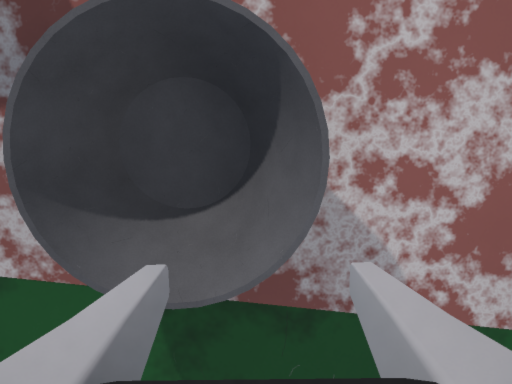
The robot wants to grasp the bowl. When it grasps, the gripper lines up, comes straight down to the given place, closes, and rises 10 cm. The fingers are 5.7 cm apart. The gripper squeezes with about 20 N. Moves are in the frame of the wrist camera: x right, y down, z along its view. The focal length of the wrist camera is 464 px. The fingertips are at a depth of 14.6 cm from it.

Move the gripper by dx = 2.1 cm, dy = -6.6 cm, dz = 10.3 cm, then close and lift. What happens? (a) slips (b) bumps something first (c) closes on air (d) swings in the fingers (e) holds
d

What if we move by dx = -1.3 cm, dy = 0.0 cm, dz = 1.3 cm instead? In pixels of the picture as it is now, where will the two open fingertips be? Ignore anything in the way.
[138, 272] and [304, 270]
